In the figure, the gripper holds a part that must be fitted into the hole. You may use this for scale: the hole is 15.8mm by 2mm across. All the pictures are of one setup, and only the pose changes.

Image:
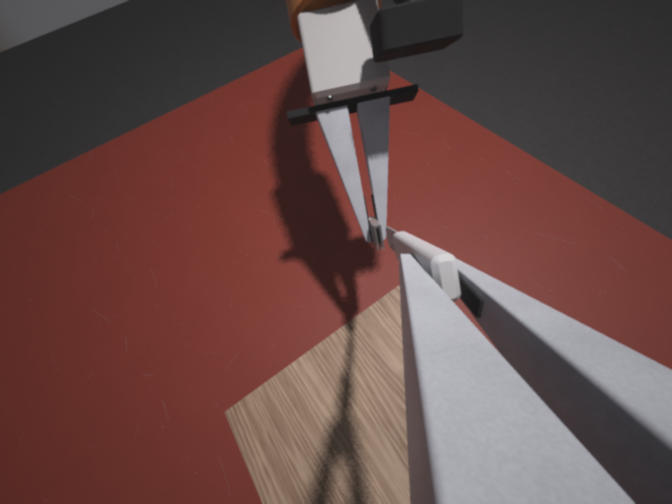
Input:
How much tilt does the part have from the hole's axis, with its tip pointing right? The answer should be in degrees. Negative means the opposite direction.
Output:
1.1
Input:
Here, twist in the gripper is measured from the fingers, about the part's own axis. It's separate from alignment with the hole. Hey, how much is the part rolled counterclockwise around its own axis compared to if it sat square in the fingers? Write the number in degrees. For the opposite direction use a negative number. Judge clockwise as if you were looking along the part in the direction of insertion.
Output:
13.6
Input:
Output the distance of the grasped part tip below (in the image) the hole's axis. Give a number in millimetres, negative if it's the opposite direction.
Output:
-4.1
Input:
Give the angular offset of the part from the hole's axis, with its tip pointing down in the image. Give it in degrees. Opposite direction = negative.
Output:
5.6
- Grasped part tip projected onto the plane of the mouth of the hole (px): [384, 232]
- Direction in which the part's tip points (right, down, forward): [0.03, -0.16, 0.99]

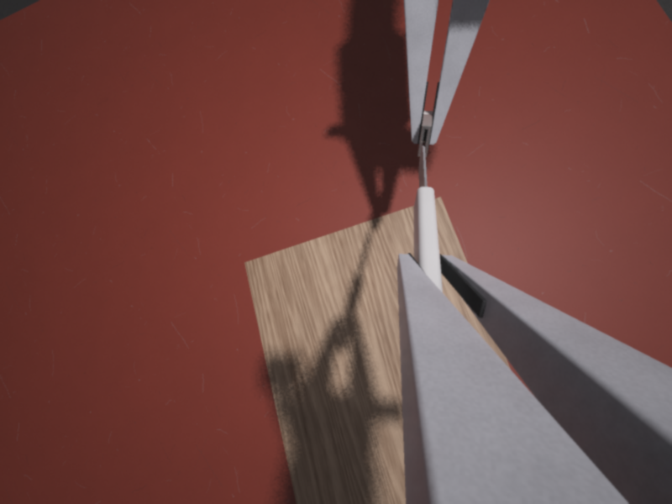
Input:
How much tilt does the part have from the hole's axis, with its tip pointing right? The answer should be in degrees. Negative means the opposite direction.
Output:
-4.3
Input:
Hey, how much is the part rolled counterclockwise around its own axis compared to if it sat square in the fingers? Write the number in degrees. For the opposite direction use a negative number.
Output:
4.5
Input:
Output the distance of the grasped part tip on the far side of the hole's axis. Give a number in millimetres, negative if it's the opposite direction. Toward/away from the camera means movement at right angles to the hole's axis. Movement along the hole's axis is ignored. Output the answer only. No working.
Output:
4.3
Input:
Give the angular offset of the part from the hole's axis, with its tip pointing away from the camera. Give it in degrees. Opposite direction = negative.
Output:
-9.7
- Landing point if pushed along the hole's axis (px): [421, 148]
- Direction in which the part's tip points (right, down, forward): [0.19, -0.70, 0.68]

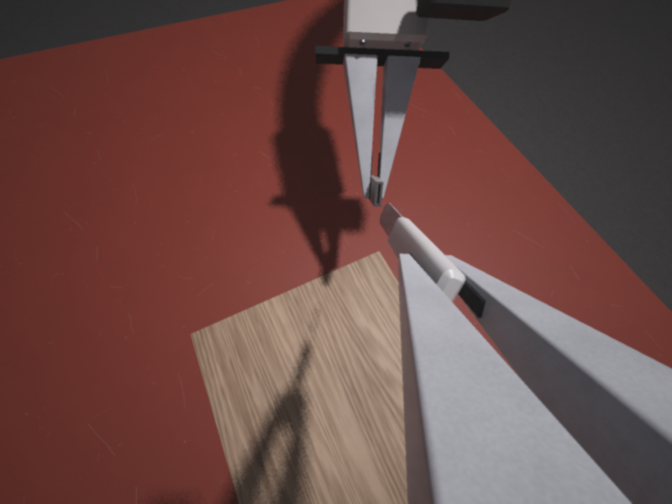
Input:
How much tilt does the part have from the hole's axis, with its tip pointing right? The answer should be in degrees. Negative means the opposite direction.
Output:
0.2
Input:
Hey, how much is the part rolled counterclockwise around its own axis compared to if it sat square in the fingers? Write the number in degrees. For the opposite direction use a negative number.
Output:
-19.3
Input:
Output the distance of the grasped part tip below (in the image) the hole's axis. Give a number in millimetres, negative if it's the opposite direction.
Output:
6.5
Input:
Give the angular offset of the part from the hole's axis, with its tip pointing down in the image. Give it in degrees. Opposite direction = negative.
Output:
0.2
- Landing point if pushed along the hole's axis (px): [376, 202]
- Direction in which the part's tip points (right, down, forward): [-0.01, -0.34, 0.94]

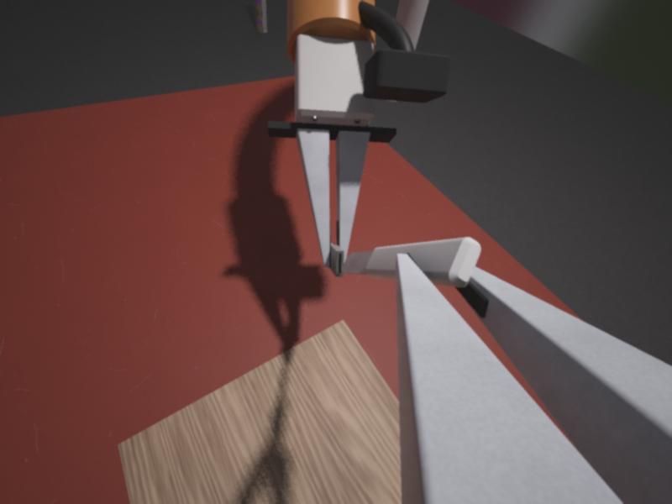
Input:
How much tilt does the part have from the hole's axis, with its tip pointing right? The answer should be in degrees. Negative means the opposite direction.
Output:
-8.1
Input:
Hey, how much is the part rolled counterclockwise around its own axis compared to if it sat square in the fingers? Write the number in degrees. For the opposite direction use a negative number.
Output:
-25.9
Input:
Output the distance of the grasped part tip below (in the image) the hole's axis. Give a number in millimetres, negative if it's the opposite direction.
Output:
-2.4
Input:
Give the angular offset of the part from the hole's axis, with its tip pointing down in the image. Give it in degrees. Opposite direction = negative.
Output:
11.4
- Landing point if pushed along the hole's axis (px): [342, 260]
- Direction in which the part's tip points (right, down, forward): [-0.29, 0.05, 0.96]

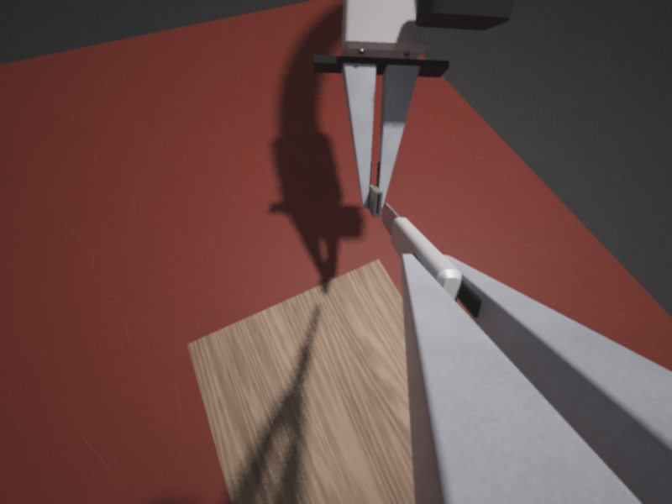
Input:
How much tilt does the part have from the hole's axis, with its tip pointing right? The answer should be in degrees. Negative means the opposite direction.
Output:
0.0
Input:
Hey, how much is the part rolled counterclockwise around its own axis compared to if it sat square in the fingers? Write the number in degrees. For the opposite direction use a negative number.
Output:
0.0
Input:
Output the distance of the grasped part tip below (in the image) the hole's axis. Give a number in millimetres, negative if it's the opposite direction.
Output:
0.0
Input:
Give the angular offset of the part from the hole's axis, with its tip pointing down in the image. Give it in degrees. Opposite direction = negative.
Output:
0.0
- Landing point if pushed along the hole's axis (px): [377, 204]
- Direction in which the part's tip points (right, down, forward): [-0.01, -0.34, 0.94]

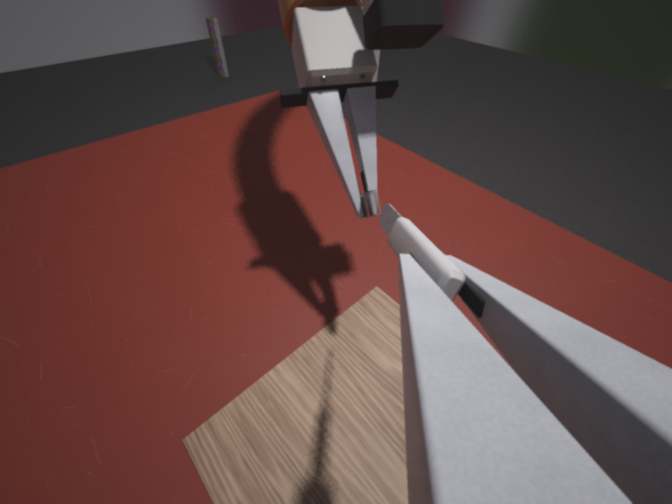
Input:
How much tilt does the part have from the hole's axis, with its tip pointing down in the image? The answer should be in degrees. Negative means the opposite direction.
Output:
-14.4
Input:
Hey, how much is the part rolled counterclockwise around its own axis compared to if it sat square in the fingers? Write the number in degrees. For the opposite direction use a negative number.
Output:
-18.4
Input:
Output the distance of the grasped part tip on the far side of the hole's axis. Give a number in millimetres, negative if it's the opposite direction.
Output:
-3.5
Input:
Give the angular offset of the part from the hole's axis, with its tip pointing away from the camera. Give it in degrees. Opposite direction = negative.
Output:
14.7
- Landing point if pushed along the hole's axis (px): [374, 212]
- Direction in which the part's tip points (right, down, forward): [-0.01, -0.34, 0.94]

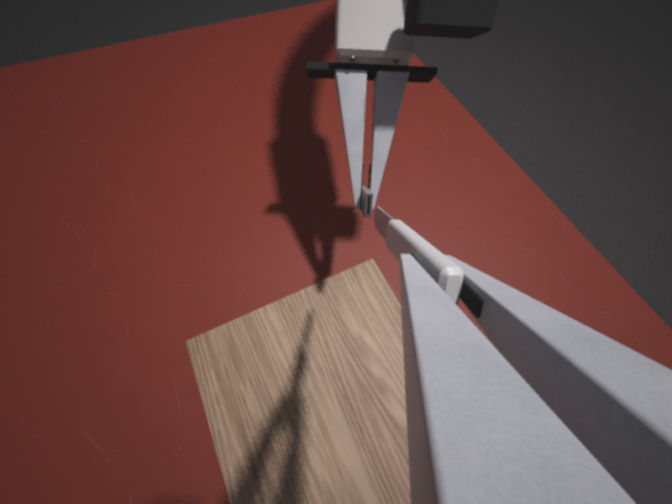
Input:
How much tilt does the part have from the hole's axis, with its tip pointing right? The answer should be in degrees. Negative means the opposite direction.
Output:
-3.1
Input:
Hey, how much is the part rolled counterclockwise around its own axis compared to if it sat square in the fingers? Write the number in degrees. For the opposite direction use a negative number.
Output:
0.0
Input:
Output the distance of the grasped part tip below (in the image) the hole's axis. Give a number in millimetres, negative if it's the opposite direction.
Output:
0.0
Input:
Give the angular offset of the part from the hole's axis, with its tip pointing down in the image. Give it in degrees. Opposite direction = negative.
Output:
1.6
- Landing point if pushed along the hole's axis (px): [368, 205]
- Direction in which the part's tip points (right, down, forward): [-0.07, -0.31, 0.95]
